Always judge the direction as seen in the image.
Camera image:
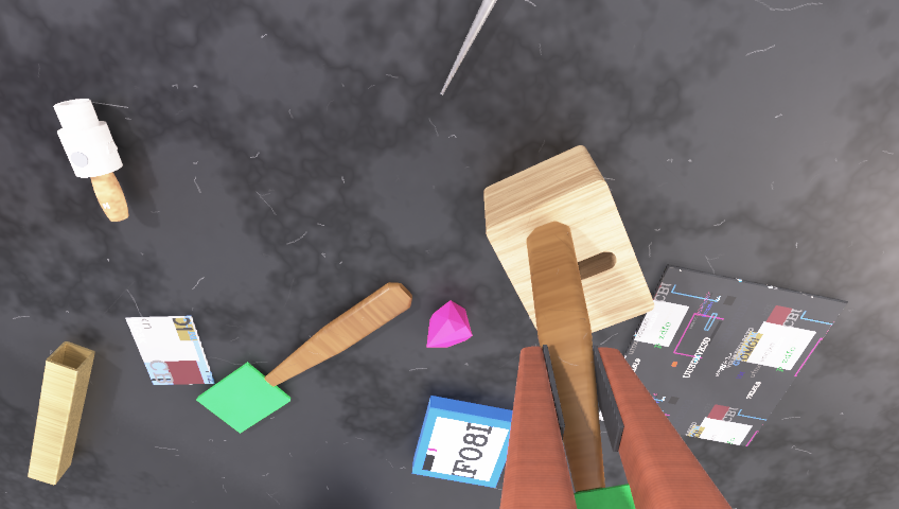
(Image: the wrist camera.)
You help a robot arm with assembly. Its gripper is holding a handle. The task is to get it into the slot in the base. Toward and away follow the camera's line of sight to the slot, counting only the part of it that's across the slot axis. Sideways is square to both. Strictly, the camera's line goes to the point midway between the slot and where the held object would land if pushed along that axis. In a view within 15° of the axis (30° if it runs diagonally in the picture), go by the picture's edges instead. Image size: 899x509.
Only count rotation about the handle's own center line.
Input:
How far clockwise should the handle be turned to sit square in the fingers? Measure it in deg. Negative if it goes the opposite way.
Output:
+27
